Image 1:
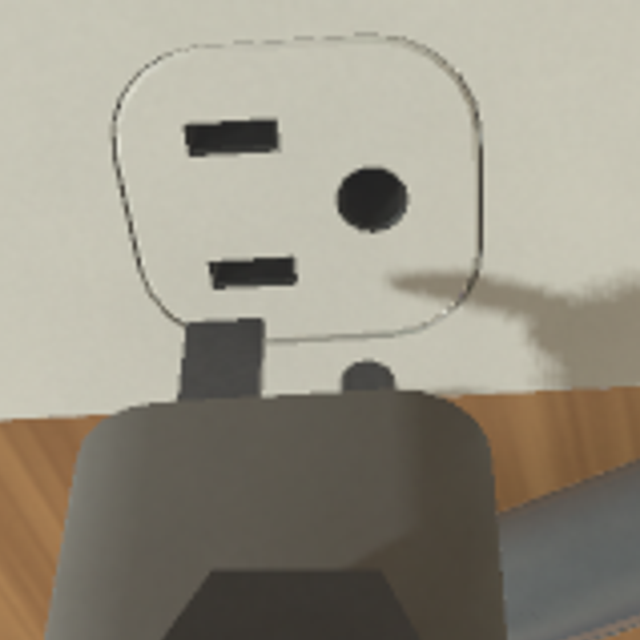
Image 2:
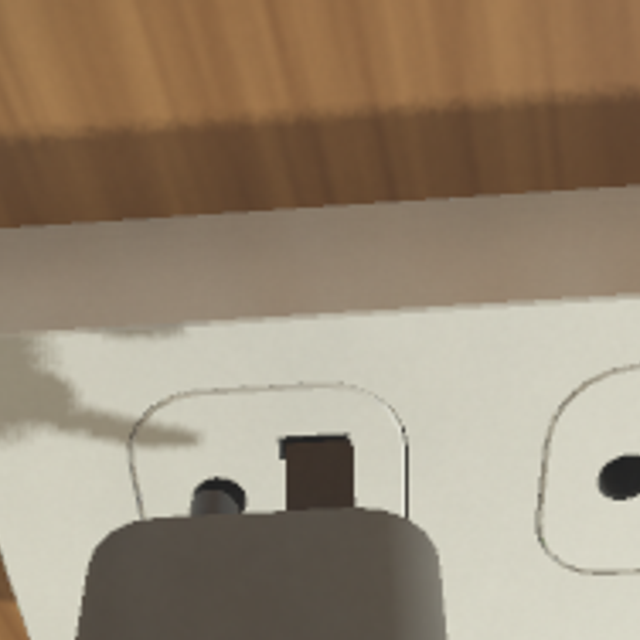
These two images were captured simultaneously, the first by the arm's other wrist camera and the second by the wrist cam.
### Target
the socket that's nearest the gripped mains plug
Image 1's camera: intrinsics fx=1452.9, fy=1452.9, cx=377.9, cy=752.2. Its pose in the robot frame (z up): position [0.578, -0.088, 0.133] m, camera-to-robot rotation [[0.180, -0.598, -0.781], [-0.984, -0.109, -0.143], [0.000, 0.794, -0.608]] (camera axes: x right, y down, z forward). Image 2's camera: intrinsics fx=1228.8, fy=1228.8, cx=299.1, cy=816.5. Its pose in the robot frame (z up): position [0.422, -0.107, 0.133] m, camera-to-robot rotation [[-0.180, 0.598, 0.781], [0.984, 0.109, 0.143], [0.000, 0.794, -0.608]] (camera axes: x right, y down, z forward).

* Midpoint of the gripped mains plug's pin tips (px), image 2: [272, 502]
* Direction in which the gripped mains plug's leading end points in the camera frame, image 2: [0.01, -0.79, 0.61]
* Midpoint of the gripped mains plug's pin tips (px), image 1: [298, 384]
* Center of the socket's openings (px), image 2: [271, 497]
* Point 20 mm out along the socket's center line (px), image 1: [294, 352]

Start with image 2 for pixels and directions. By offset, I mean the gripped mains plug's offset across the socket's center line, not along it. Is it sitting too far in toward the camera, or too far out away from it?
Too far in toward the camera

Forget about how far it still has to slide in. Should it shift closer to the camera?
No
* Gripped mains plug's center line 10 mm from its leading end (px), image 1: [294, 463]
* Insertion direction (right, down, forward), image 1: [0.00, -0.79, 0.61]
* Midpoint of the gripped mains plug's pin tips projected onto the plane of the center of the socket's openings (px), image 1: [302, 295]
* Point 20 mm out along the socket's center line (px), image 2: [269, 621]

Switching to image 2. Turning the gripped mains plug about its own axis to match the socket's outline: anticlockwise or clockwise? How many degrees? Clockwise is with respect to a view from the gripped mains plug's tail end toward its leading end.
0°

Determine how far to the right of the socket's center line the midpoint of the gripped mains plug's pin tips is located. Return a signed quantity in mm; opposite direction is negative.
0.1
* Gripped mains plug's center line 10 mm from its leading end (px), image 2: [270, 570]
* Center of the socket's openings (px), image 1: [303, 204]

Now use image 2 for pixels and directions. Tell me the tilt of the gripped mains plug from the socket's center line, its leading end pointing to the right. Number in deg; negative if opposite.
0
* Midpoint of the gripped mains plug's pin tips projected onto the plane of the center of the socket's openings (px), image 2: [273, 427]
